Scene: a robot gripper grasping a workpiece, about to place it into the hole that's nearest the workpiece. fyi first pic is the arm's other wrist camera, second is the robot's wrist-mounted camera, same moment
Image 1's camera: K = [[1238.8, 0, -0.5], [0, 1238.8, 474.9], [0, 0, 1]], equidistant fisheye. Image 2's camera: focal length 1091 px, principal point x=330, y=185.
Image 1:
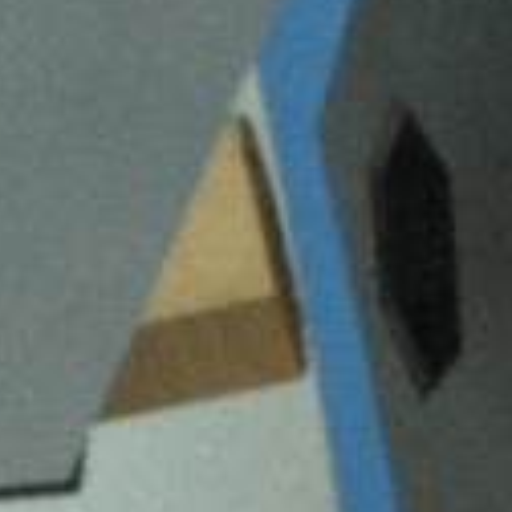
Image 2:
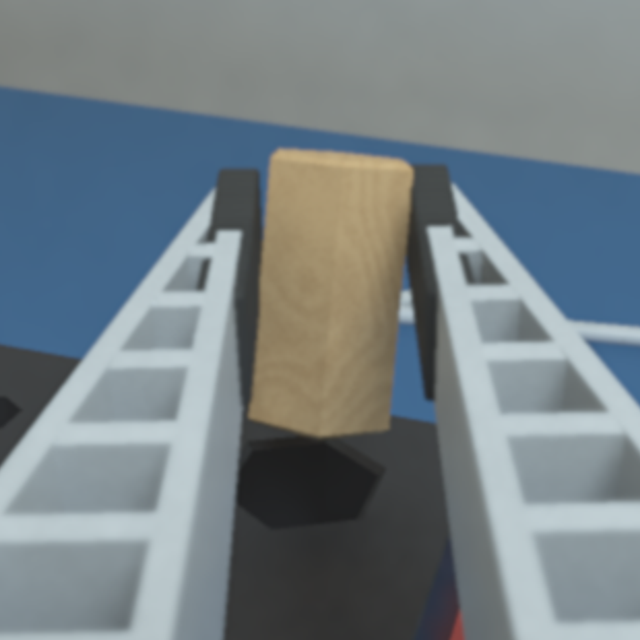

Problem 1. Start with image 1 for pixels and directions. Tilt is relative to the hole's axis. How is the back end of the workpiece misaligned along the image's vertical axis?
Tilted down

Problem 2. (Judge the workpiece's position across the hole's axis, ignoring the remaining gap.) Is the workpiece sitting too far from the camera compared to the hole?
Yes

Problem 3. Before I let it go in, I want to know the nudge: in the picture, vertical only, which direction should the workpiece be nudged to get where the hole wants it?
Down

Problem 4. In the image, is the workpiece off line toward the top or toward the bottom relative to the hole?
Toward the top

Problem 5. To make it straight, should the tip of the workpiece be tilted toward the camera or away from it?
The tip should be tilted 13.9° away from the camera.

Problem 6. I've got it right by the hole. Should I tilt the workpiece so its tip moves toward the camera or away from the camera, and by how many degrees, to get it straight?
Tip away from the camera, 13.9°
